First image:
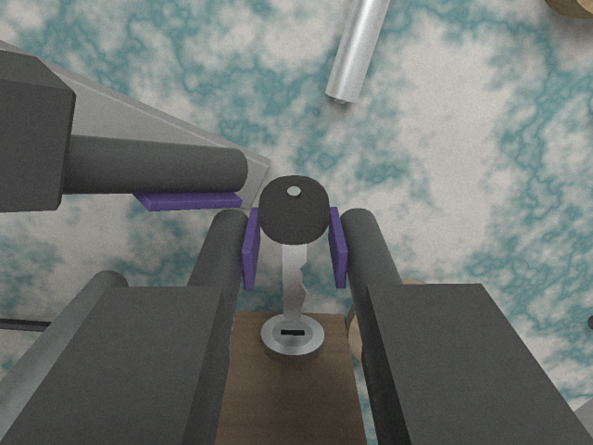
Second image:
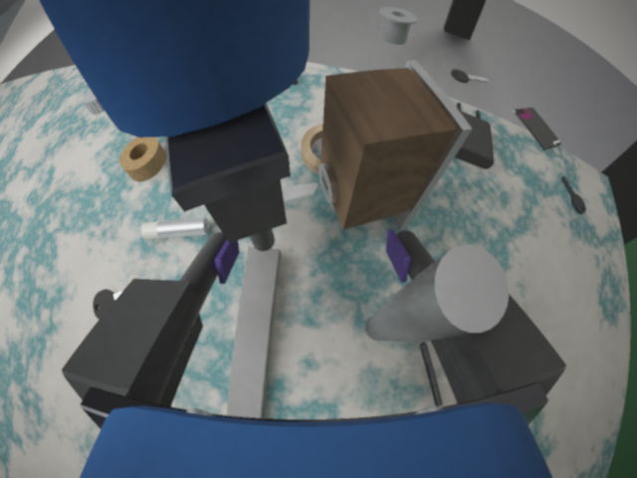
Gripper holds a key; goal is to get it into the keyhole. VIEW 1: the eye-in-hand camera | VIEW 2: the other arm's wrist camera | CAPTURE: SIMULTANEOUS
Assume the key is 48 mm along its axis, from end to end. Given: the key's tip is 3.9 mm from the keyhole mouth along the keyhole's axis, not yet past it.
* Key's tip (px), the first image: (295, 321)
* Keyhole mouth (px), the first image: (292, 332)
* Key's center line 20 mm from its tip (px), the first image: (294, 267)
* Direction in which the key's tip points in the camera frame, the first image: [0.01, 0.90, 0.43]
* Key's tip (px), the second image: (317, 185)
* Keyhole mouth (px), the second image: (325, 183)
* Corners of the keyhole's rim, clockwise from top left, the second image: (322, 176), (327, 188), (327, 191), (322, 179)
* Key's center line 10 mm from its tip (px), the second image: (298, 191)
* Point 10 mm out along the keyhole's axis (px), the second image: (305, 188)
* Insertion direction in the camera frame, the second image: [0.95, -0.27, 0.13]
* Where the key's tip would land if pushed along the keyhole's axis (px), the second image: (324, 183)
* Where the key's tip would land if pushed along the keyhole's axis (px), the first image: (294, 331)
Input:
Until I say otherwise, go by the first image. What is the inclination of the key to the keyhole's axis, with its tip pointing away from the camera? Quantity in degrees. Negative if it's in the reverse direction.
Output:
0
